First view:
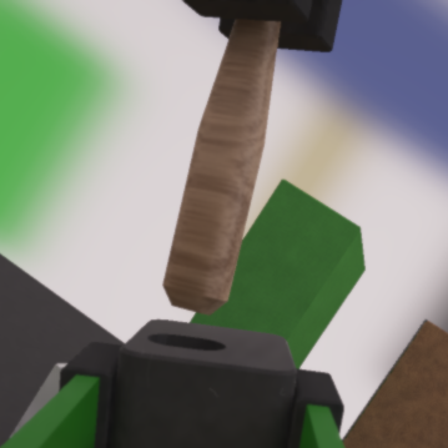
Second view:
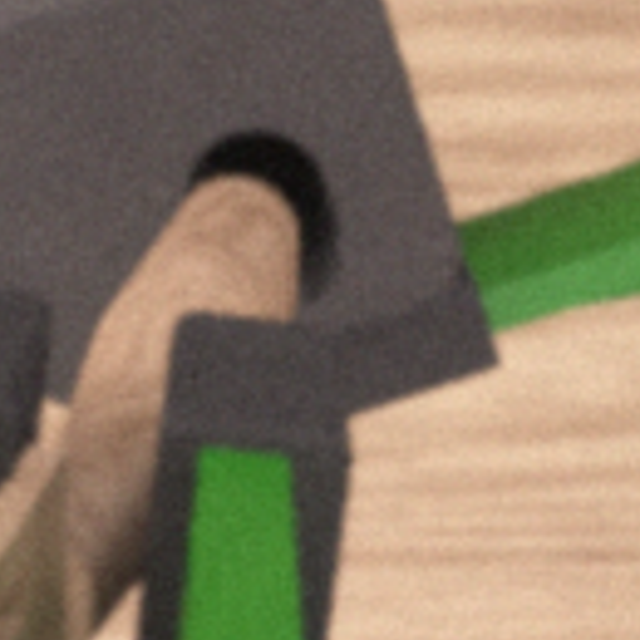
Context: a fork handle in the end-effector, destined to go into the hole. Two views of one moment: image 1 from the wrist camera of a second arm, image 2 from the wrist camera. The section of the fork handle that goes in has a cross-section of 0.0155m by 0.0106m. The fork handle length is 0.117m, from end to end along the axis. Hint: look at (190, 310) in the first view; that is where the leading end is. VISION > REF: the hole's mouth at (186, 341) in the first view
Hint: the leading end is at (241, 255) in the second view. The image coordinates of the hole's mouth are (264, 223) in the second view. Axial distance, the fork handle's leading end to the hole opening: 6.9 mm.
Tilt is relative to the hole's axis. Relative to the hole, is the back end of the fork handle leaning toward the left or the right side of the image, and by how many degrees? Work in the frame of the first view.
Toward the right side, 6.2 degrees
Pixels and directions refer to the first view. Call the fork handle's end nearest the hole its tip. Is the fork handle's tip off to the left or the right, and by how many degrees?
The left, 6.2°
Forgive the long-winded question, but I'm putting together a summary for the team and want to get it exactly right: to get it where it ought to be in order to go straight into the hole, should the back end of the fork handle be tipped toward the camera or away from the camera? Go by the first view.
Toward
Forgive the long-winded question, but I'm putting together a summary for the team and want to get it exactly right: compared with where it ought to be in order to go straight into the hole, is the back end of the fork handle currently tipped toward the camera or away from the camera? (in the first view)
Away
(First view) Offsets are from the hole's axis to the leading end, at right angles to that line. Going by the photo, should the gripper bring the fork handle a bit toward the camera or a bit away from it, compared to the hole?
A bit toward the camera, 2.3 mm.
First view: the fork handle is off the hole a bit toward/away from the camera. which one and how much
away, 2.3 mm
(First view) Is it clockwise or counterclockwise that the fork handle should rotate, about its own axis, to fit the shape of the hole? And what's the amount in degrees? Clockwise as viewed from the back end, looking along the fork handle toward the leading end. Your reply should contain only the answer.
counterclockwise, 19.7°
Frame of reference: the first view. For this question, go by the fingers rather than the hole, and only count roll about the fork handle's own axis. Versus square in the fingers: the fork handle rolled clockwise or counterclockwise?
counterclockwise
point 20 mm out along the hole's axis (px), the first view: (197, 253)
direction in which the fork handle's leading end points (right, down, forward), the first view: [-0.24, 0.97, 0.07]
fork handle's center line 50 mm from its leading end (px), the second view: (141, 438)
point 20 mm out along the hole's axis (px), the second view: (267, 293)
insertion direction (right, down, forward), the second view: [-0.02, -0.30, 0.95]
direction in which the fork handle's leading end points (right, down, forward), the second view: [0.11, -0.24, 0.96]
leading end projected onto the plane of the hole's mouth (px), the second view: (241, 231)
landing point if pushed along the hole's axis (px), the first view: (187, 339)
